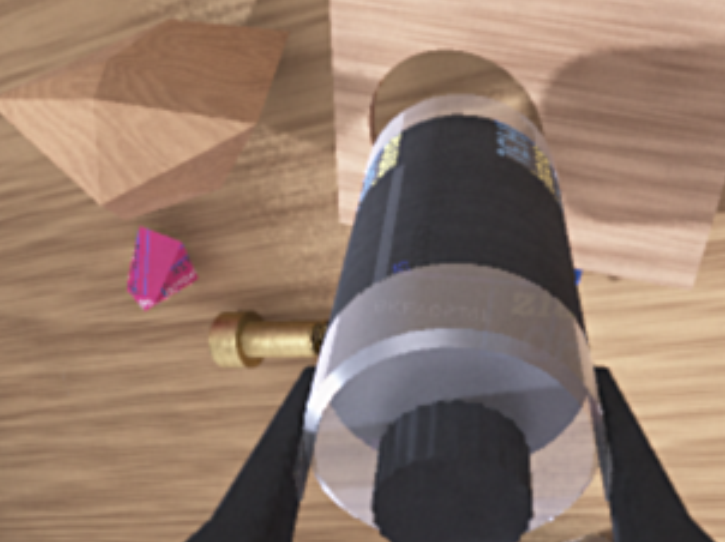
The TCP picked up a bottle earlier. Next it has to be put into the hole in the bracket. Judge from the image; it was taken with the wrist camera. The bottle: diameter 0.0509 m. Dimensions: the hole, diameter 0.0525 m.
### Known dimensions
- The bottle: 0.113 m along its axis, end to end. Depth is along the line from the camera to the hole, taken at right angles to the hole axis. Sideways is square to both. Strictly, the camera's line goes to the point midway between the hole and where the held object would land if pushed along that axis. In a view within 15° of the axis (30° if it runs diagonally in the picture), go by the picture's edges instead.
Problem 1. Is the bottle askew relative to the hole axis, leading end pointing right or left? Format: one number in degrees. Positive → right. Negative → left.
-11
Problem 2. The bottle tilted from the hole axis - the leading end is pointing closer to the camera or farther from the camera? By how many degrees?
9 degrees farther
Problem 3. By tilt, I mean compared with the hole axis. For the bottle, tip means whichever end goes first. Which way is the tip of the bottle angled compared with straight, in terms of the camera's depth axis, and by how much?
Away from the camera, 9°
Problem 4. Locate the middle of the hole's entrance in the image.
(454,137)
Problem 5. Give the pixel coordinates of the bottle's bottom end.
(461,181)
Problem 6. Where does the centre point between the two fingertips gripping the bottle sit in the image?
(456,376)
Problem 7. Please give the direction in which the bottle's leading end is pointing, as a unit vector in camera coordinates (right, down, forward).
[0.00, -0.57, 0.82]
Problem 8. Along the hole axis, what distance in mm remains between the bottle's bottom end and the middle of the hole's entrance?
20.1 mm
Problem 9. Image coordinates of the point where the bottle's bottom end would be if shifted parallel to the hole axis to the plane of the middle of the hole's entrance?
(478,147)
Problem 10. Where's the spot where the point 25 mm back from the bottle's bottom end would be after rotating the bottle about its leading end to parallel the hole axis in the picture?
(437,231)
